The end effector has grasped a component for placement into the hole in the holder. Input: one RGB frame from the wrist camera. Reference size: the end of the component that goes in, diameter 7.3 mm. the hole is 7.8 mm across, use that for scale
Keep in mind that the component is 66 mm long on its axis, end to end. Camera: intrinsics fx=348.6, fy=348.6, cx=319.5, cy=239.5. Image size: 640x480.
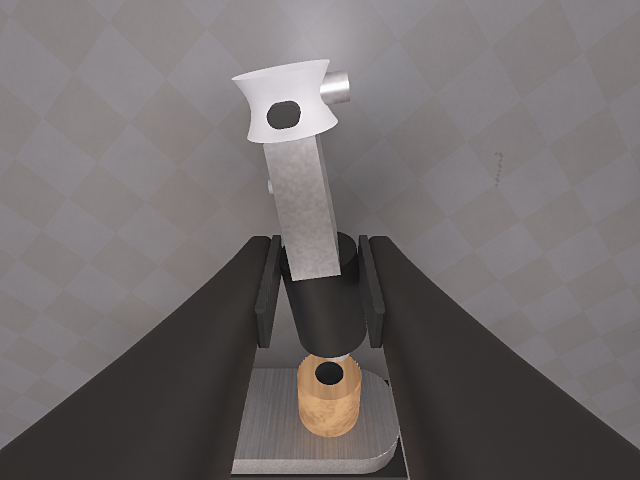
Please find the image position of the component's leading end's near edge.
(336, 362)

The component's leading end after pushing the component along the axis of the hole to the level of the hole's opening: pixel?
(335, 374)

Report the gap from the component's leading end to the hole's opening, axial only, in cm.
0.89 cm

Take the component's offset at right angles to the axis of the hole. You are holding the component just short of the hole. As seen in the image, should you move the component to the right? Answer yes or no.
No

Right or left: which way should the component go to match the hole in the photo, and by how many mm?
Left, 1.8 mm

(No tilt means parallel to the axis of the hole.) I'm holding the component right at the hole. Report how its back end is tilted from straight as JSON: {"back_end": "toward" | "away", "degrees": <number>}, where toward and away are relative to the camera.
{"back_end": "toward", "degrees": 3}

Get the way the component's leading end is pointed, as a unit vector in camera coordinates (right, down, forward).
[0.16, 0.84, 0.51]

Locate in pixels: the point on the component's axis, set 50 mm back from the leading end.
(300, 166)

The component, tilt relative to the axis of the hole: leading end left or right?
Right

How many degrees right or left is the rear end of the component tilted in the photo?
9° left.

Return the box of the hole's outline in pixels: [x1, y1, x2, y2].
[315, 361, 343, 384]

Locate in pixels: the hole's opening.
(329, 372)

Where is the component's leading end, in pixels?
(336, 351)

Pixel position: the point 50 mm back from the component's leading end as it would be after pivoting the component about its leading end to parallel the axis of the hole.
(342, 160)
